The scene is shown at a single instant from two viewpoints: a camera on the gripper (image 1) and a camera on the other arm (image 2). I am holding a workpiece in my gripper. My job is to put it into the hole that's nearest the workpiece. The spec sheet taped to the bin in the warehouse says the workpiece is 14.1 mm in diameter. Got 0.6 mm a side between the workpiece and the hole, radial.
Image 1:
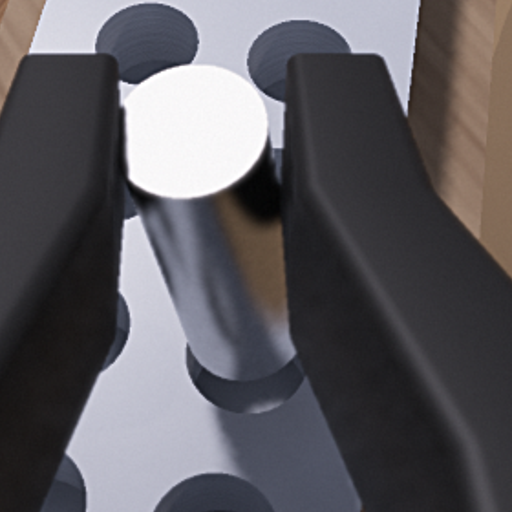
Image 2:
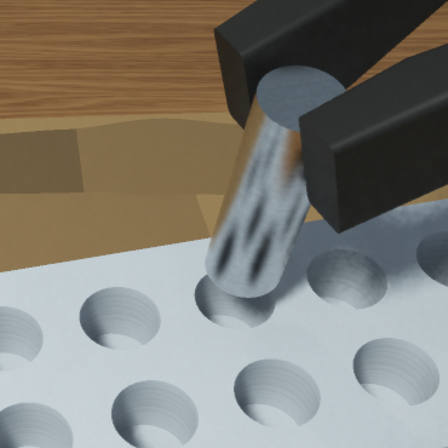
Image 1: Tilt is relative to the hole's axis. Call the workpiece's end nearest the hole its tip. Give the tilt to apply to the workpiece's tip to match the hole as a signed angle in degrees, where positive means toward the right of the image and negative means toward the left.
-5°
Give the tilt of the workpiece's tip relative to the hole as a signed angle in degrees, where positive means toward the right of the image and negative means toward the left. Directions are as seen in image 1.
+5°
